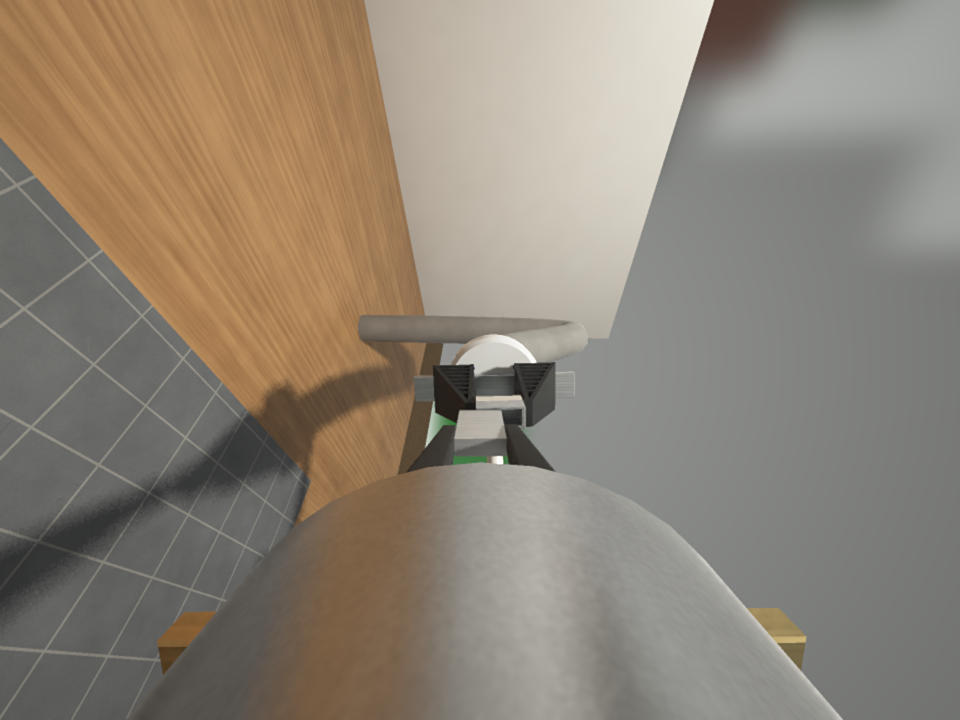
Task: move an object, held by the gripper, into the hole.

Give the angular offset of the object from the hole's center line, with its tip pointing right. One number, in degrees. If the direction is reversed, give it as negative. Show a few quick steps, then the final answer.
Tip at [480, 417]
30 mm back along its center line: [480, 439]
If it were straight, that would be at [480, 439]
The difference has a component of 0.0 px left
At about 2.3 px/mm, that's 0.0 / 2.3 = 0.0 mm
Its back end leans asin(0.0 / 30) = 0° that way
Final answer: 0
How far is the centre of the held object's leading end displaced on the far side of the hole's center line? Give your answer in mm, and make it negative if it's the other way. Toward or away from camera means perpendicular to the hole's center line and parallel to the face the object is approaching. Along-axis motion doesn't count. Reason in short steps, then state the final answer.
Tip at [480, 417], hole at [500, 418]
Gap along the axis ≈ 4.2 mm
Pushed straight in, it lands at [480, 415]
Its miss has a component of 5.3 px toward the camera
Scale that way ≈ 1.82 px/mm
Offset = 5.3 / 1.82 = 2.9 mm
Final answer: -2.9
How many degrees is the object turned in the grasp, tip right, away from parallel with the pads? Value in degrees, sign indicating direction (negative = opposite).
0
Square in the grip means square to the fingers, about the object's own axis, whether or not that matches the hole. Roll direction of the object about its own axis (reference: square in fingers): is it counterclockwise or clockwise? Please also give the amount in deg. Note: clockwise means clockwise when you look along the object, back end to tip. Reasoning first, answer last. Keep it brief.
Across its tip, its midline runs from [459, 417] to [501, 417]
Square in the fingers, that would run from [459, 417] to [501, 417]
So it's rolled about 0°
Final answer: 0°
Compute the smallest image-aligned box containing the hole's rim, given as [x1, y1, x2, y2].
[479, 410, 522, 427]
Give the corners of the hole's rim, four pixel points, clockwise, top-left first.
[479, 411], [521, 410], [522, 425], [479, 427]
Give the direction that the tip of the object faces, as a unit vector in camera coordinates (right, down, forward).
[0.00, -0.16, 0.99]
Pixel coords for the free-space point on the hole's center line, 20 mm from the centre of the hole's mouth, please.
[503, 432]
